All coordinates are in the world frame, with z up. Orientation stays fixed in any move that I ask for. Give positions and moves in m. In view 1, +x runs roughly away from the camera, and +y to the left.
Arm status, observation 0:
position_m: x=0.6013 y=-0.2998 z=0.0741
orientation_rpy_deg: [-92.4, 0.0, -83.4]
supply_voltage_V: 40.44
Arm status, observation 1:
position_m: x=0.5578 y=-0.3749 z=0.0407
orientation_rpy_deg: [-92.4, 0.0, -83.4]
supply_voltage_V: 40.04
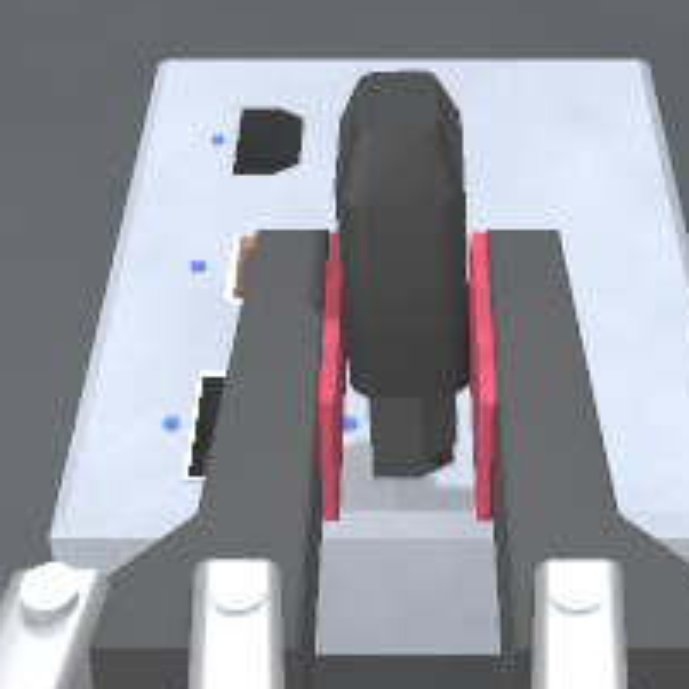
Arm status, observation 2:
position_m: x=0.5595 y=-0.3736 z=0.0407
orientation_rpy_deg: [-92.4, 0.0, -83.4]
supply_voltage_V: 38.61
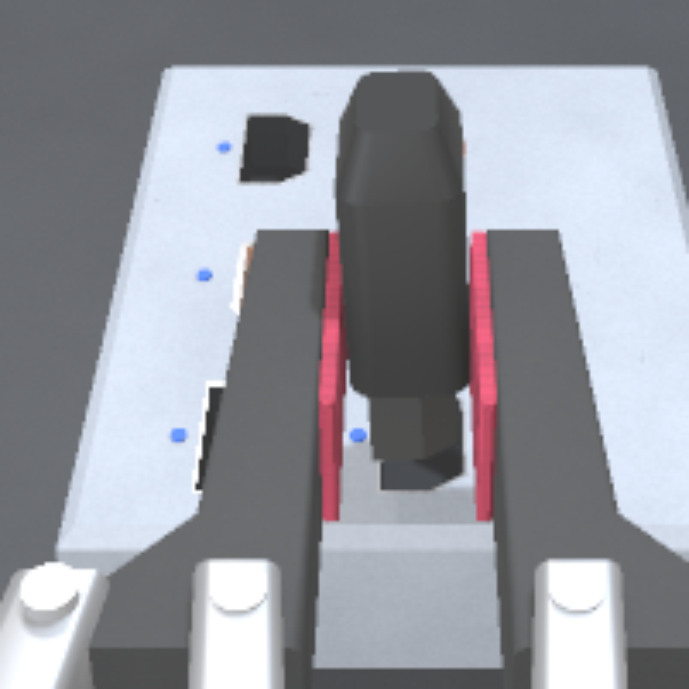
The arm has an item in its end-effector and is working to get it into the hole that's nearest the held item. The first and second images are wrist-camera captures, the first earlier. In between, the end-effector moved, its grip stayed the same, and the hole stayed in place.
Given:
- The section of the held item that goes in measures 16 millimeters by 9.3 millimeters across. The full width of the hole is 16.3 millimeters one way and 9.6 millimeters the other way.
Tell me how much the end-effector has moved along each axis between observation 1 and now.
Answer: x=0.0017 y=0.0013 z=0.0000
